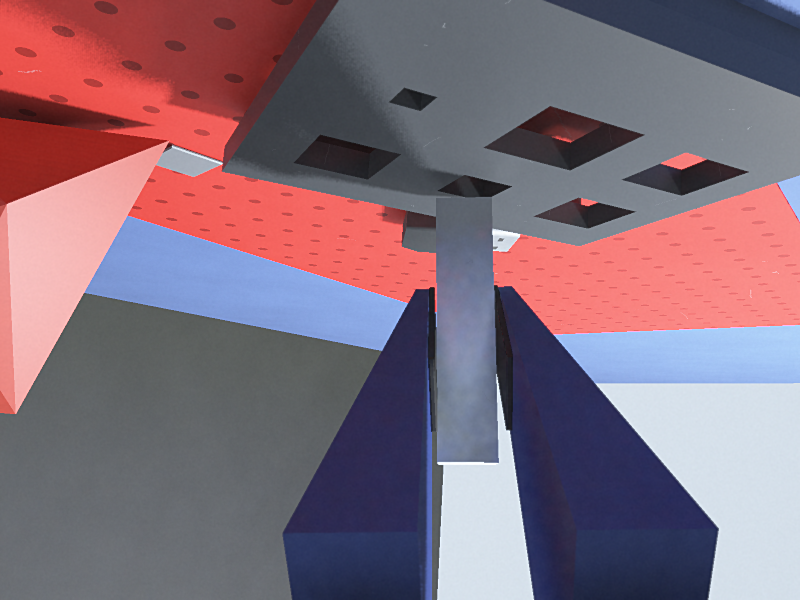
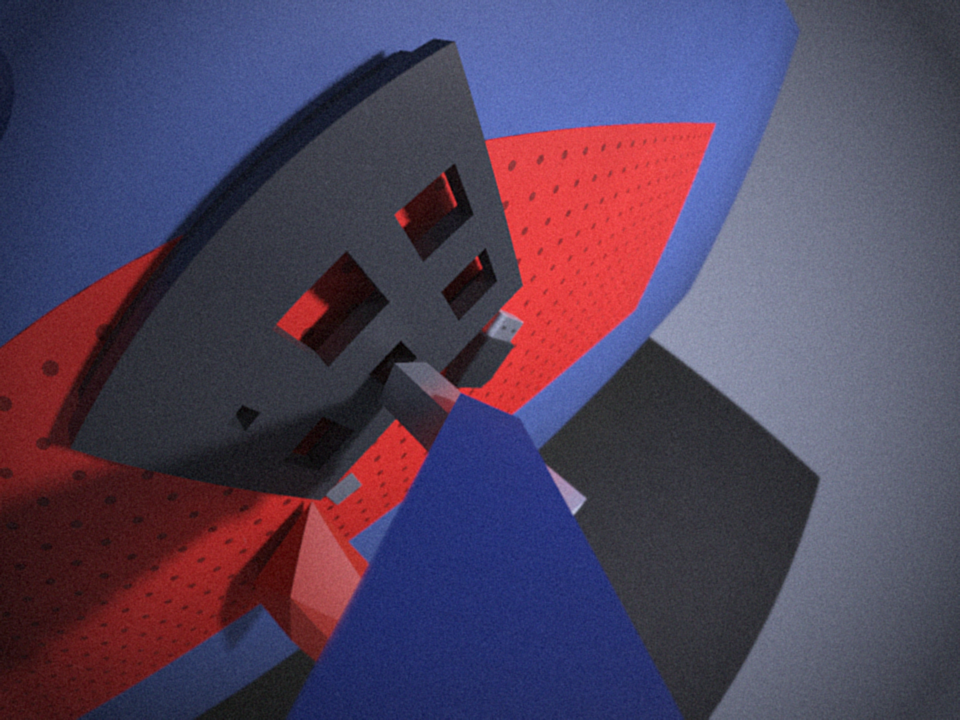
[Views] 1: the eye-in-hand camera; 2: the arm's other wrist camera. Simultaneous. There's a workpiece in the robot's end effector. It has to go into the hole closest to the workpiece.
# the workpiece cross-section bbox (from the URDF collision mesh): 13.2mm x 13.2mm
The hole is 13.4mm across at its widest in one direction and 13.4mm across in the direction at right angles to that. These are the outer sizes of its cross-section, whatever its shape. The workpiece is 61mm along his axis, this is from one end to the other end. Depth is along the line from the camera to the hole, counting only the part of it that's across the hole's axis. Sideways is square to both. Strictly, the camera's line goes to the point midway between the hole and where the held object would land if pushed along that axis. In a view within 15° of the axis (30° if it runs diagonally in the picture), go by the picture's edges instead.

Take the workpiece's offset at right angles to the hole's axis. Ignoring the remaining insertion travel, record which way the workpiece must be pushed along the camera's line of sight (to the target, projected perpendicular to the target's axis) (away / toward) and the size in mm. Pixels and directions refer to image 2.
Toward, 2 mm
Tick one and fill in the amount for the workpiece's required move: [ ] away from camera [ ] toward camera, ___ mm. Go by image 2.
Toward camera, 2 mm
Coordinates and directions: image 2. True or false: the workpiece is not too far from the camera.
False
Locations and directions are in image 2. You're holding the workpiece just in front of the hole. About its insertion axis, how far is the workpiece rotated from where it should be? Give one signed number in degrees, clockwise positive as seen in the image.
-30°
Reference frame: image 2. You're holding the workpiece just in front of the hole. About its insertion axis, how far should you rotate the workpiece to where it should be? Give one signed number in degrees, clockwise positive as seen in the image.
+30°
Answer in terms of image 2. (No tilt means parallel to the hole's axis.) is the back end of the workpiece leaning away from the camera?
no
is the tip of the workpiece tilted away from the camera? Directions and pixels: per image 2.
yes
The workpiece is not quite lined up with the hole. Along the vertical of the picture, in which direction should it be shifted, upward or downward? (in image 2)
Upward
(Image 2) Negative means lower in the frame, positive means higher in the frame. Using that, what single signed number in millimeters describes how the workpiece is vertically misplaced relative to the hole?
-1 mm
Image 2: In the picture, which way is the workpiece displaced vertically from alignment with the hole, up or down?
Down
